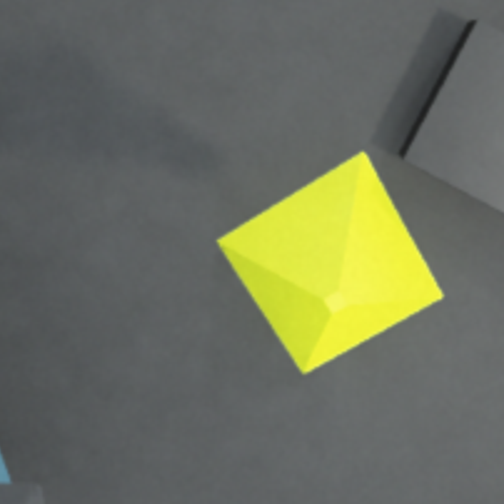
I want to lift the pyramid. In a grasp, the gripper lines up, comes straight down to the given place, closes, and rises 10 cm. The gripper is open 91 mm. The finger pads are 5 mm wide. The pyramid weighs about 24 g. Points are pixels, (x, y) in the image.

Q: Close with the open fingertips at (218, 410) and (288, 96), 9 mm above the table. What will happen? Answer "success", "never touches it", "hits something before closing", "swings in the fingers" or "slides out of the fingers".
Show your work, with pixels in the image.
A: Way in: clear.
The fingers overlap it by 4 mm from their tips.
They meet a corner or a slope.
That's too steep for friction to hold.
Answer: slides out of the fingers
